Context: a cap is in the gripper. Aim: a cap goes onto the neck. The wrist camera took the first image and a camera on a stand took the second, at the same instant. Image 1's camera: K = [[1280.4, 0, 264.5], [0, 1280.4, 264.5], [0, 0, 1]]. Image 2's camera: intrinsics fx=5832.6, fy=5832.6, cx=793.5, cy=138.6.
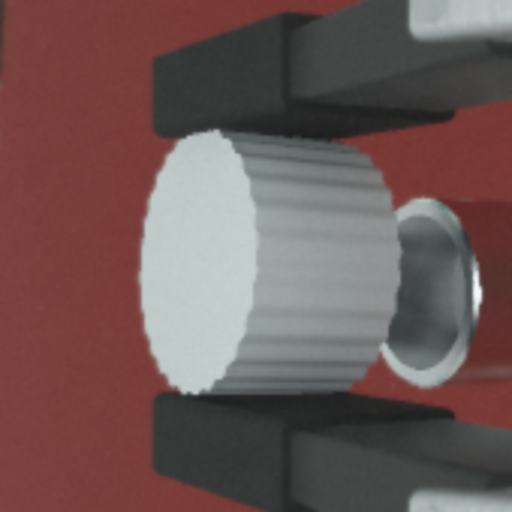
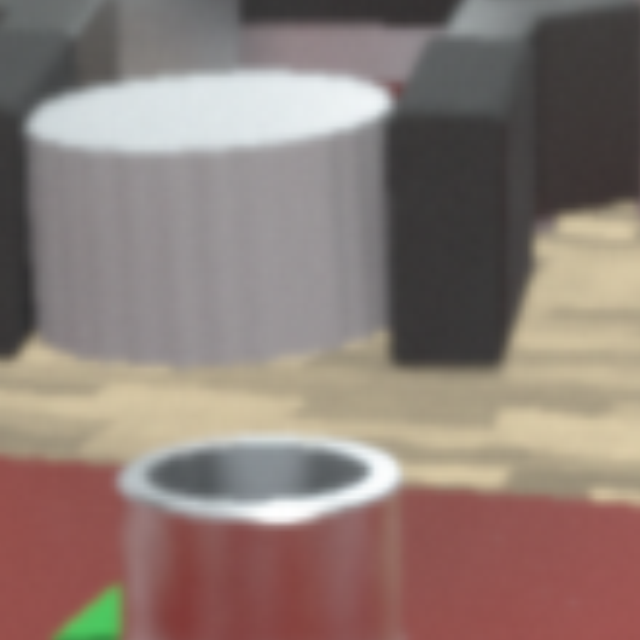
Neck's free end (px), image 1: [417, 292]
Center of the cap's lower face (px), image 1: [328, 268]
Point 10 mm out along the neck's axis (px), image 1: [350, 293]
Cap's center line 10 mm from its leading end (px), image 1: [256, 264]
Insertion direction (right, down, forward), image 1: [0.88, 0.00, 0.48]
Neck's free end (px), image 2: [259, 472]
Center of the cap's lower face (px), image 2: [221, 321]
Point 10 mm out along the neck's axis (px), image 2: [258, 358]
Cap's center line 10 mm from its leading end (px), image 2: [214, 206]
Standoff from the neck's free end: 13.2 mm
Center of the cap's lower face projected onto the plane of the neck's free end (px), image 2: [223, 472]
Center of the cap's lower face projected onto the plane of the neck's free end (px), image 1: [417, 268]
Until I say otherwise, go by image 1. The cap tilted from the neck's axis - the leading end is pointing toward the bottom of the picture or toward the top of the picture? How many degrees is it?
Down, 2.9°
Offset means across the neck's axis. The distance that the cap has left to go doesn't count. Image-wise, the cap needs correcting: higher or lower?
Lower
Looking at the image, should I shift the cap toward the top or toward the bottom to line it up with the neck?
Shift it toward the bottom of the image.
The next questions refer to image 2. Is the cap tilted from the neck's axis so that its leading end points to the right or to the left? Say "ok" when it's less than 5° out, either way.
ok
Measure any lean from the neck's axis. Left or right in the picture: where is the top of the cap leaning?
Left
